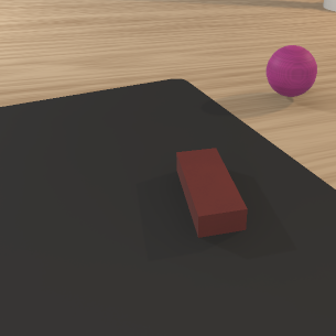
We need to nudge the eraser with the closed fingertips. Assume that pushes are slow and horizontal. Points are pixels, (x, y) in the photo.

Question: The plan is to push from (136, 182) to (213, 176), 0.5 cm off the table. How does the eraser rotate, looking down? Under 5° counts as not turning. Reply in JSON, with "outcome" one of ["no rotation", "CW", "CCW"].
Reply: {"outcome": "CW"}

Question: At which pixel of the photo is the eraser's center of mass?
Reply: (208, 187)

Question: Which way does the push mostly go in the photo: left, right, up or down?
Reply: right
